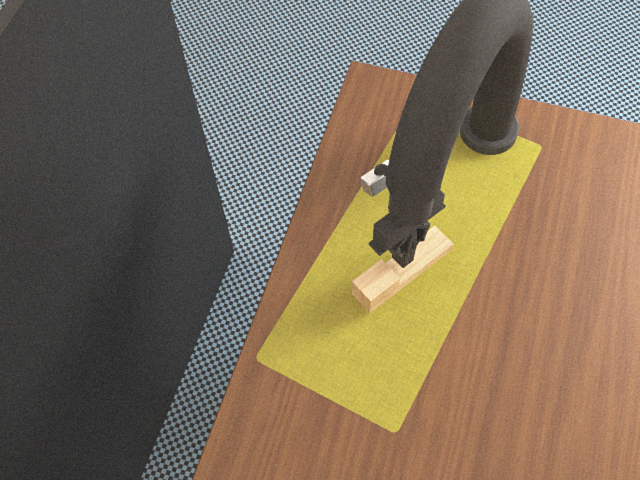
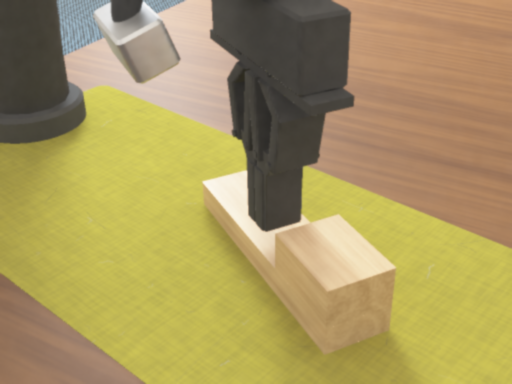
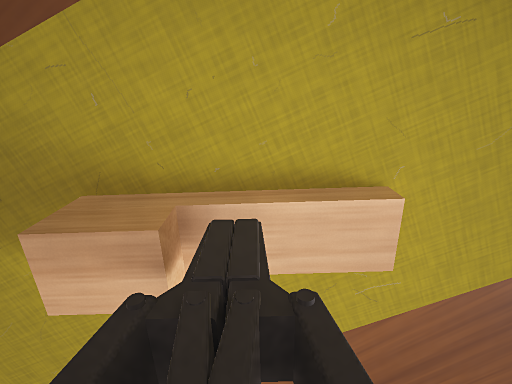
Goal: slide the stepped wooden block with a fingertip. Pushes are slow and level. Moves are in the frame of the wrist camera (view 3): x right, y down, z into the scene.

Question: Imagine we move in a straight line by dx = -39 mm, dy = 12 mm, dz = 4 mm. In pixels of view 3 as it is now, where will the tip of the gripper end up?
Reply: (150, 270)

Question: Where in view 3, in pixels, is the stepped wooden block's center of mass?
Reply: (200, 240)

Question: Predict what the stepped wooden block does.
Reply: It slides along with almost no turn.
